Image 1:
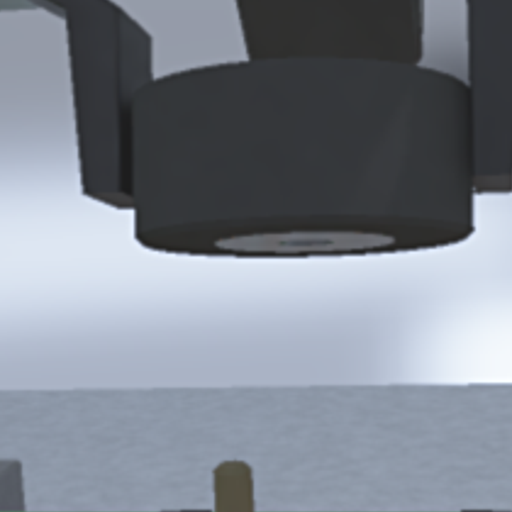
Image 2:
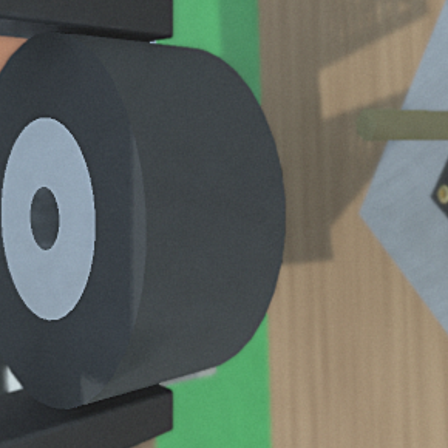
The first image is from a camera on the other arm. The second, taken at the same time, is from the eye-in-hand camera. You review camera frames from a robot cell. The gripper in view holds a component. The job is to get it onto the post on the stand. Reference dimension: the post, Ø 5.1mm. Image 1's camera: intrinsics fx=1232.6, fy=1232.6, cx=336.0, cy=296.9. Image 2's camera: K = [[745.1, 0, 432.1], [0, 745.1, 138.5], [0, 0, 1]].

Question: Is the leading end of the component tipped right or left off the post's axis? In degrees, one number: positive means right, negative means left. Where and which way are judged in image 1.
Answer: -2

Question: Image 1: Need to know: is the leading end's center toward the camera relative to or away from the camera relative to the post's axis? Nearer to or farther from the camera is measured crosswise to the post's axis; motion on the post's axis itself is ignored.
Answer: toward

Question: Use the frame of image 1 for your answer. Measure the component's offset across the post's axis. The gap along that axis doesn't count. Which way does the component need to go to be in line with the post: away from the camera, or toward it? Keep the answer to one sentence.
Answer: It needs to go away from the camera.

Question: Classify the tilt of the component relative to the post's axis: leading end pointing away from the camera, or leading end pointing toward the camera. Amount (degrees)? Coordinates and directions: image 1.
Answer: toward, 12°

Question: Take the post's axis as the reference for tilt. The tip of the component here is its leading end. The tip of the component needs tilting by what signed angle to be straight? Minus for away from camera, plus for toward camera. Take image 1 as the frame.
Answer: -12°
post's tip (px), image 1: (232, 463)
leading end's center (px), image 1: (305, 242)
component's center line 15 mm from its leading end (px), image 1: (302, 123)
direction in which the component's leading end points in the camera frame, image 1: [0.03, 1.00, -0.06]
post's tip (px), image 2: (362, 124)
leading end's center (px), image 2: (184, 207)
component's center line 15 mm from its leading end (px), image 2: (70, 216)
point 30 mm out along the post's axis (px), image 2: (172, 123)
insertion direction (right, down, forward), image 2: [0.77, 0.00, 0.64]
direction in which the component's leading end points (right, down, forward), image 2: [0.62, 0.00, 0.79]
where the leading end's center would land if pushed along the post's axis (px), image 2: (362, 195)
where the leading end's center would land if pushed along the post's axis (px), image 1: (316, 463)
